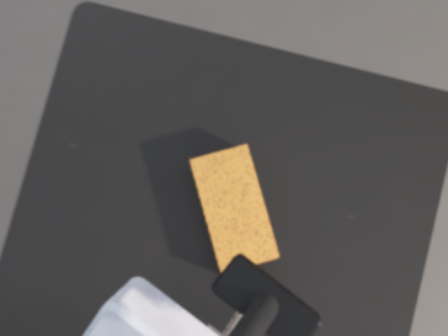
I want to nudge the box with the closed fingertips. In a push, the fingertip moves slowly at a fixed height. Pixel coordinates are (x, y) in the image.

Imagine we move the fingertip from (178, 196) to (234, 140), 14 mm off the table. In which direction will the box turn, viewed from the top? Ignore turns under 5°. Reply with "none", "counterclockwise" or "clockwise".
clockwise
